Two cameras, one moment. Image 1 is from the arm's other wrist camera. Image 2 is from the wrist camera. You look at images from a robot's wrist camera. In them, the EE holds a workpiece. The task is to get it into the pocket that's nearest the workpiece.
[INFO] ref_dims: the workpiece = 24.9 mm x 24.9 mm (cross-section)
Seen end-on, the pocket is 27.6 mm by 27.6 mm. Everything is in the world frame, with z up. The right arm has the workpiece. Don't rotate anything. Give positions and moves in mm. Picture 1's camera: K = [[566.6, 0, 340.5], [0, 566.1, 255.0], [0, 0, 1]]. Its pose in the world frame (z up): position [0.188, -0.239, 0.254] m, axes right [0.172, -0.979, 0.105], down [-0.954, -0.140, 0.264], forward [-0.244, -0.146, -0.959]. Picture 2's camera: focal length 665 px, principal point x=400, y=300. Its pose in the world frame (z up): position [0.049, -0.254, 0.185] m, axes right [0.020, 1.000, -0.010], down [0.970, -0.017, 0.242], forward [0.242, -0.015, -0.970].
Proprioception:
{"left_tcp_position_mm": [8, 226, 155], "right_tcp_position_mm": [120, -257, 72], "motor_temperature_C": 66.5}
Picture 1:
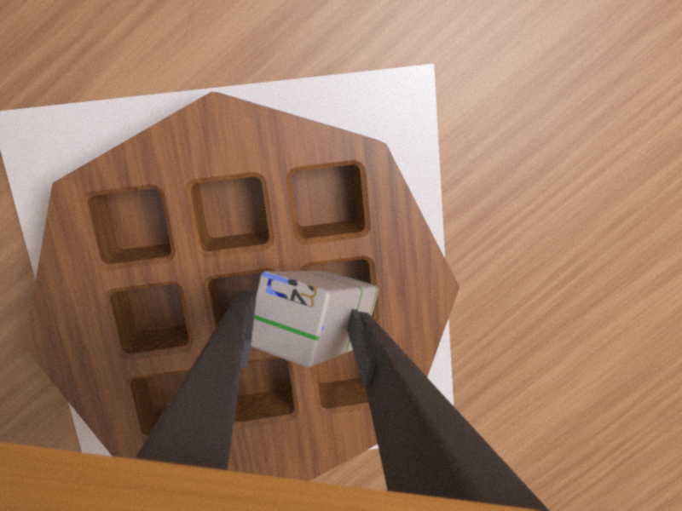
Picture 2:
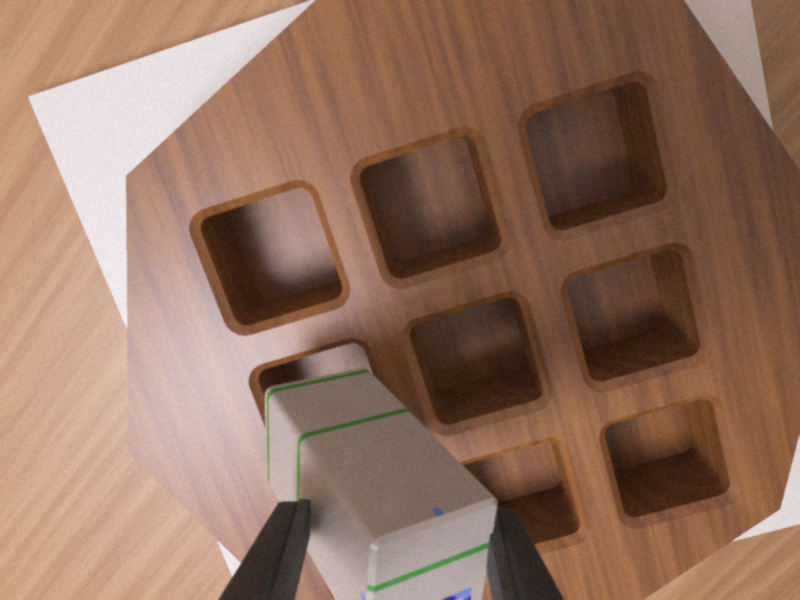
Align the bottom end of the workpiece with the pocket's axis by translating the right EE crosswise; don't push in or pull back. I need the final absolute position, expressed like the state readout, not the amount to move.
[122, -256, 72]
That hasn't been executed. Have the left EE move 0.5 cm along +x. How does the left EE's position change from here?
[5, 0, 0]
